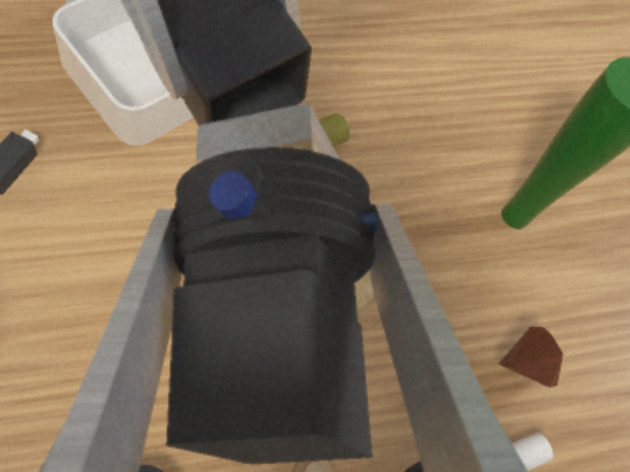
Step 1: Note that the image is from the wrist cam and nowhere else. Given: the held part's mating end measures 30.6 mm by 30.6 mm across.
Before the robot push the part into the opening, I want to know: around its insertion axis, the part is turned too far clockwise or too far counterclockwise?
Too far counterclockwise
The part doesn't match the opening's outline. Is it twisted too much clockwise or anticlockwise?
anticlockwise
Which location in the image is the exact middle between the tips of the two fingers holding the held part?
(274, 234)
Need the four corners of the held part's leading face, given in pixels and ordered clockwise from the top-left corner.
(201, 125), (307, 102), (337, 155), (242, 173)
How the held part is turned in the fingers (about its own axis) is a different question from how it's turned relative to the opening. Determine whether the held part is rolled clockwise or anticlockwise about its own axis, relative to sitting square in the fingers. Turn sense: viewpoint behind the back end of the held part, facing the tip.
anticlockwise
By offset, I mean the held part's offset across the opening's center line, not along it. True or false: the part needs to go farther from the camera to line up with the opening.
True
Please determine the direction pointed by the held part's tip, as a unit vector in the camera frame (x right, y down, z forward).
[-0.02, -0.88, 0.48]
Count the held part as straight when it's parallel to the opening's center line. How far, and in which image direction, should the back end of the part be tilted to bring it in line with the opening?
27° to the right
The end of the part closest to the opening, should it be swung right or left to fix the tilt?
It should be swung left.
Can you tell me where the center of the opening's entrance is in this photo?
(259, 100)
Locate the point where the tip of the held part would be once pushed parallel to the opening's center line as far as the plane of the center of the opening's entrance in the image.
(241, 93)
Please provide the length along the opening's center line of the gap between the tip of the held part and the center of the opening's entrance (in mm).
17
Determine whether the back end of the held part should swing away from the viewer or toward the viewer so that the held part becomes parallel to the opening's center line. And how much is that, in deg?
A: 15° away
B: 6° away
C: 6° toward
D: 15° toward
A
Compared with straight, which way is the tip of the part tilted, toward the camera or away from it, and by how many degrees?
Away from the camera, 15°
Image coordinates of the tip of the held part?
(272, 141)
